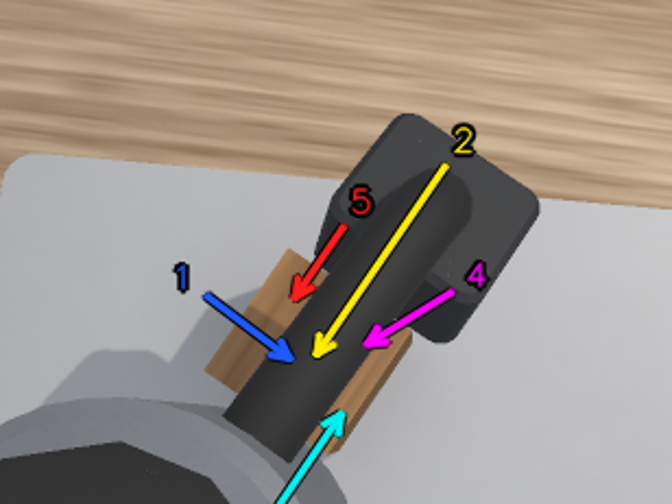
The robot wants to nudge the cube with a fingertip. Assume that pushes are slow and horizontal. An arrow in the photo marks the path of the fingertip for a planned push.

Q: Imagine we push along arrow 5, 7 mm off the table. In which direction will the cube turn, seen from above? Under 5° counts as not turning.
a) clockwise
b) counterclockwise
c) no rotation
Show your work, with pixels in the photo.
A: The push goes from (343, 226) to (295, 297).
In the photo, it goes mostly down.
The center of mass is at (315, 355). Projected to the push's height, it's at (319, 358).
The push's line passes left of the center of mass.
Pushing down, left of the center of mass, turns it counterclockwise.
Answer: b
